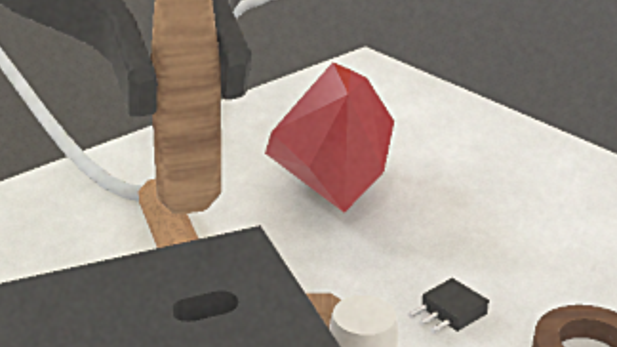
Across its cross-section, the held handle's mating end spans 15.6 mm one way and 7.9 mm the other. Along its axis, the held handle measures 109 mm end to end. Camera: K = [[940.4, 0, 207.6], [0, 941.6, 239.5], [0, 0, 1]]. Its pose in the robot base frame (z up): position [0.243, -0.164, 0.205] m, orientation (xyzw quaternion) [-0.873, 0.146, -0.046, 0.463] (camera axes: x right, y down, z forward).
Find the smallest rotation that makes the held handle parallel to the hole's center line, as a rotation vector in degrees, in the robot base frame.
[0, -2, 0]

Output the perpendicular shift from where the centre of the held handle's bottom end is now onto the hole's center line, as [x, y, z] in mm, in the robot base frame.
[0.4, -6.3, 0.0]

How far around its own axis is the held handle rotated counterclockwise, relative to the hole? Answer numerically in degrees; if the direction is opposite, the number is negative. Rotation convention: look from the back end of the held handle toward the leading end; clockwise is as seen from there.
-3

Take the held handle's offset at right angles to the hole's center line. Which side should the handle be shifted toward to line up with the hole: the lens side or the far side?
the lens side

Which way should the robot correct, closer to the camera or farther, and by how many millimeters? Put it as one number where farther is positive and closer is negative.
-6.0 mm

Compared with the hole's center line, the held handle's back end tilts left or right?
Right

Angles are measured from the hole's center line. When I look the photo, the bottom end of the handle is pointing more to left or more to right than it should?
left

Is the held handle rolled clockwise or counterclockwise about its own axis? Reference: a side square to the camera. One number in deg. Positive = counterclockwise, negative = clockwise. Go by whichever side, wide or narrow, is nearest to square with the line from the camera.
12

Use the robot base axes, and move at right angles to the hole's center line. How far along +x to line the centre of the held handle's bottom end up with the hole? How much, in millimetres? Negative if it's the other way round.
0.4

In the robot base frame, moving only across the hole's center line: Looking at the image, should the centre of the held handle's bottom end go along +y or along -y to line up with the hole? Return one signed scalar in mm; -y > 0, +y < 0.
6.3

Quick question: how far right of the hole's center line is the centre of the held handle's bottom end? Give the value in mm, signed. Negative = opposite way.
-1.9

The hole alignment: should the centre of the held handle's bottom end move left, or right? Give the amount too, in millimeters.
Right, 1.9 mm
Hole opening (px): (204,305)
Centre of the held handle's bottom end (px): (189,207)
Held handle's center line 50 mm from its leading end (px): (183,3)
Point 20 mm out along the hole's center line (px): (200,239)
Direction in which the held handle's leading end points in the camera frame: [0.01, 0.83, 0.56]
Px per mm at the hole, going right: 4.0
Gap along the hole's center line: 25.2 mm
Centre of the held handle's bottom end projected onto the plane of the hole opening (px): (196,291)
